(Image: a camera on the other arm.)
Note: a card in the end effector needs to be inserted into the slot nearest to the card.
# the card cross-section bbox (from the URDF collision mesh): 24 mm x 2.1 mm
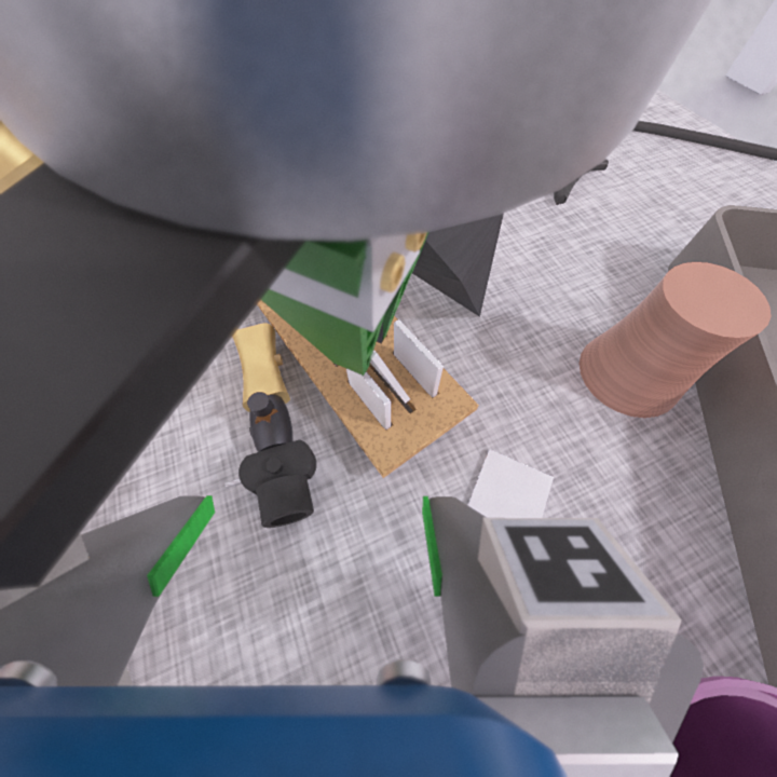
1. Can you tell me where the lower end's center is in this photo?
[389, 380]
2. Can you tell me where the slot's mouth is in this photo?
[392, 386]
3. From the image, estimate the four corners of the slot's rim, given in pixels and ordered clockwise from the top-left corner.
[370, 366], [376, 362], [416, 408], [409, 413]
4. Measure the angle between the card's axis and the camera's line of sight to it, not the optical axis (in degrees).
34
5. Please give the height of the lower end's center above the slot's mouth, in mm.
2
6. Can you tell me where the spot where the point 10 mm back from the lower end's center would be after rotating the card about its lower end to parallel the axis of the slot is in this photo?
[389, 366]
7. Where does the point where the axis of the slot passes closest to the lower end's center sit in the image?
[392, 383]
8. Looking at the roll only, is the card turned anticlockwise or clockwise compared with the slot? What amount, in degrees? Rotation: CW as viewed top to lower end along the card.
1° clockwise
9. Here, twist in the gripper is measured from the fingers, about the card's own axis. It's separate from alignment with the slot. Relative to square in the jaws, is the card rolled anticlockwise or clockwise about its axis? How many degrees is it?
30° clockwise
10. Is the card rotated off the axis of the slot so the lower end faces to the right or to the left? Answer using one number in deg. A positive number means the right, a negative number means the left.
19
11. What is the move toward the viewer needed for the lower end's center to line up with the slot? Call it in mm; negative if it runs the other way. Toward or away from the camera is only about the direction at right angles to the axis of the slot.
2
